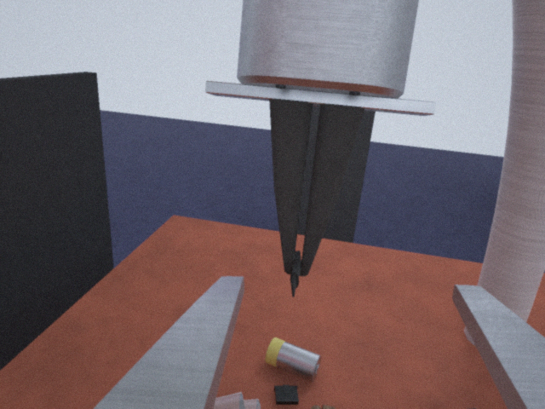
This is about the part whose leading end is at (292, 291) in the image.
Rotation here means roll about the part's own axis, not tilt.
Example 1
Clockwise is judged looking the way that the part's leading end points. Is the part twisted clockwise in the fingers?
yes
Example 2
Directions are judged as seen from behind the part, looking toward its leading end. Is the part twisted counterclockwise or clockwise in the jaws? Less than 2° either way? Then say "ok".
clockwise
